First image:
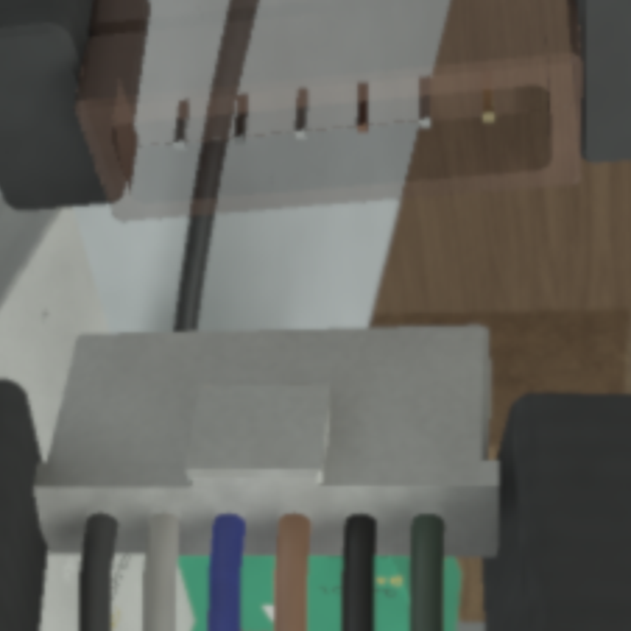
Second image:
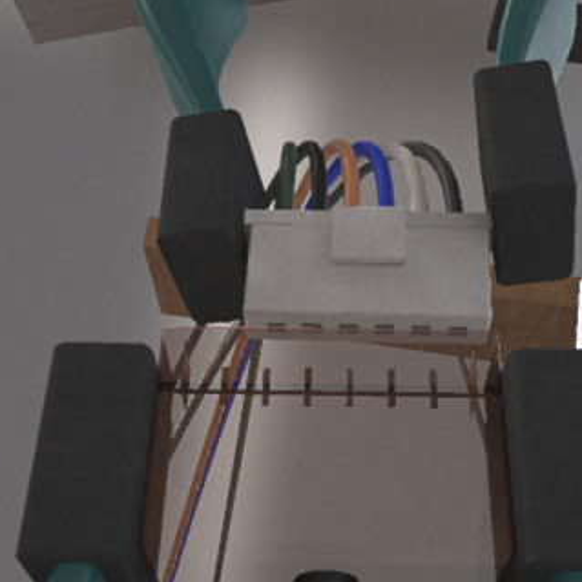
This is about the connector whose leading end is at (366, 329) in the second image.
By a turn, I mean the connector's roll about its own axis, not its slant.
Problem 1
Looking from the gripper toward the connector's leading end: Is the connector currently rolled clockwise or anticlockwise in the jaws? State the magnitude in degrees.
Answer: Anticlockwise, 8°
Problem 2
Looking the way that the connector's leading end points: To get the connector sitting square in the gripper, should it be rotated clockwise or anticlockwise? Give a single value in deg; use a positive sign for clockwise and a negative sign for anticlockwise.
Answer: 8
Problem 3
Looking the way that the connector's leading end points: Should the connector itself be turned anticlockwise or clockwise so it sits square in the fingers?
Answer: Clockwise
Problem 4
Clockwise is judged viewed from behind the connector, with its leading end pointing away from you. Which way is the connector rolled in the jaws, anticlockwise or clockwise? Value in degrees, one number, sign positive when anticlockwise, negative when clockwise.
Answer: 8
